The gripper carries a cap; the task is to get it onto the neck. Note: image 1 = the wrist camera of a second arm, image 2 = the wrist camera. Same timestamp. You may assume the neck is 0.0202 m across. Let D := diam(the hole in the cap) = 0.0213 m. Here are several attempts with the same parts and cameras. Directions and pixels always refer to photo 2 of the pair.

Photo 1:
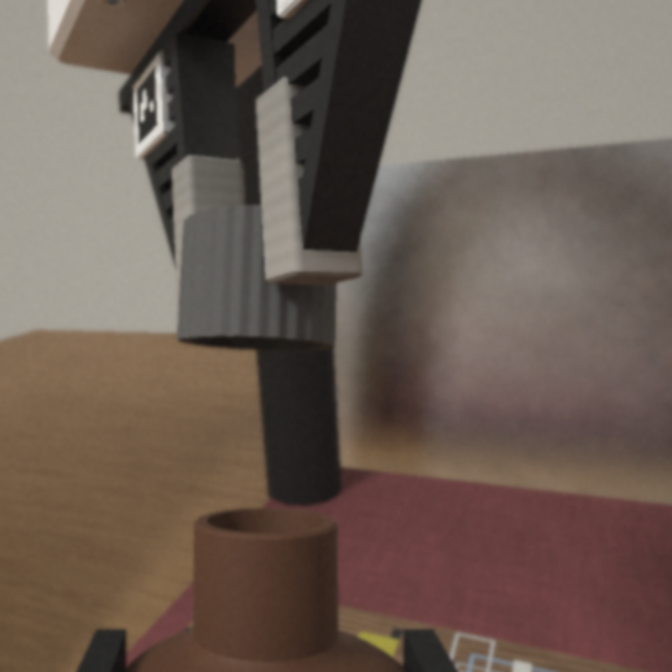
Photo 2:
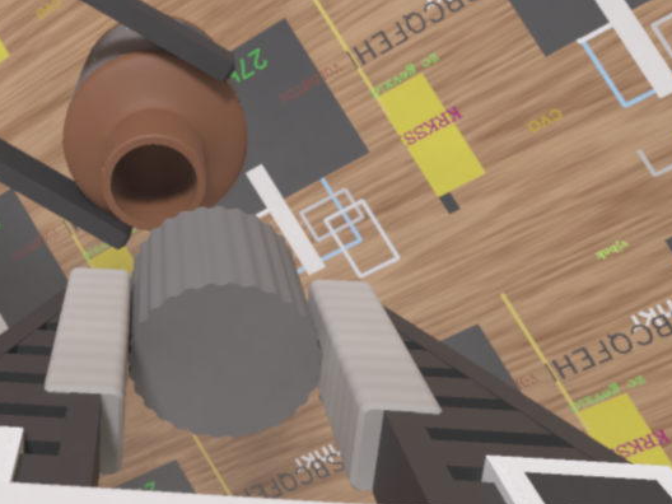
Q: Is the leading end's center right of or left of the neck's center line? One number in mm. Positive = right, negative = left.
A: 9.1
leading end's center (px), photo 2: [213, 277]

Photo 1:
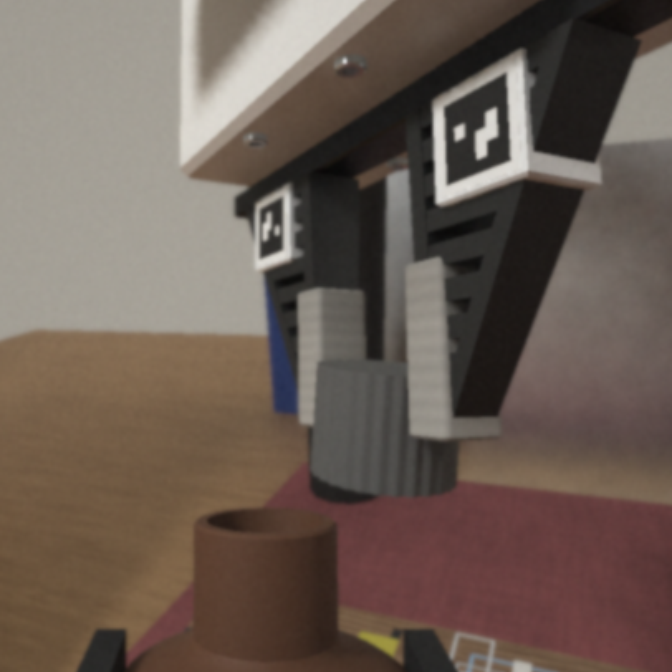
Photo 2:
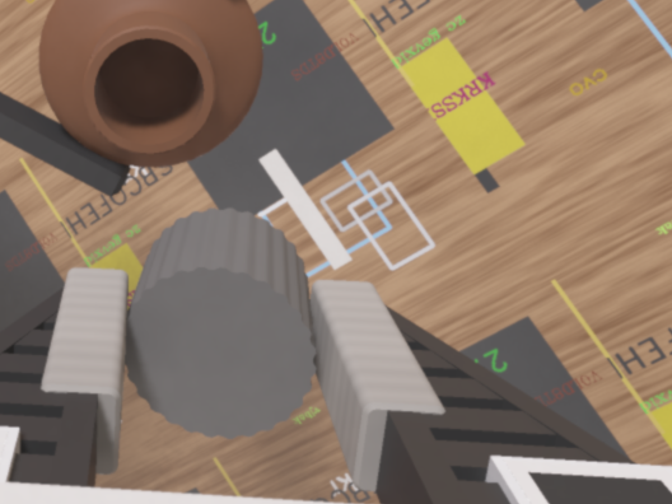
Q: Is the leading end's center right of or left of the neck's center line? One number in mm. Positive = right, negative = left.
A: 8.2
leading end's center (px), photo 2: [224, 283]

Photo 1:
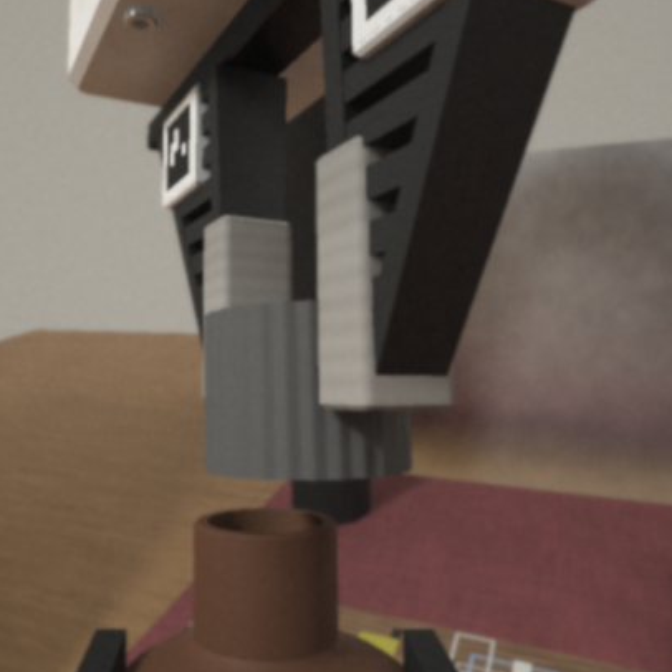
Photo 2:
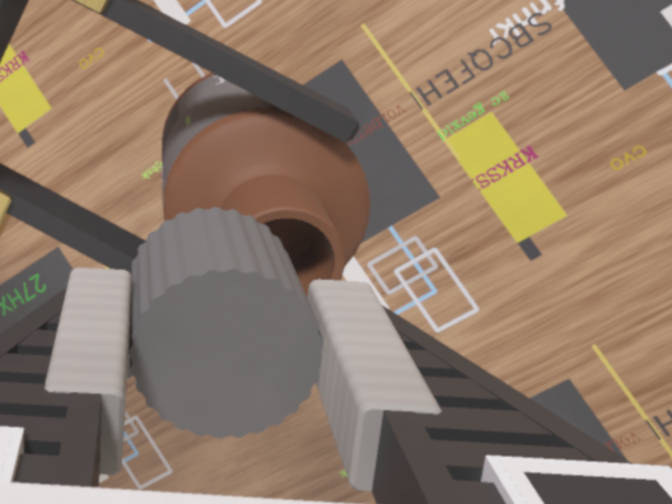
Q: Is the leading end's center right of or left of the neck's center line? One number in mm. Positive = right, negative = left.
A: -12.4
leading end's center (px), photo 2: [210, 282]
